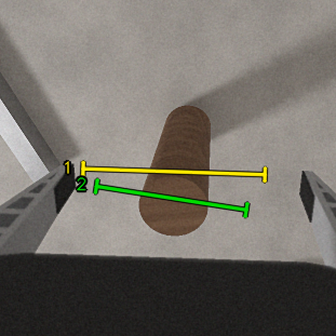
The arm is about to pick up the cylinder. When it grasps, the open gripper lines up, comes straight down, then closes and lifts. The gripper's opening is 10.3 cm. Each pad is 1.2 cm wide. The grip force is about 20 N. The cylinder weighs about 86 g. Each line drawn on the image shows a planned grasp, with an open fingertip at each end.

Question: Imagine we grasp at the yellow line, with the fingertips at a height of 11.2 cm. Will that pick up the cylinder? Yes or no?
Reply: No
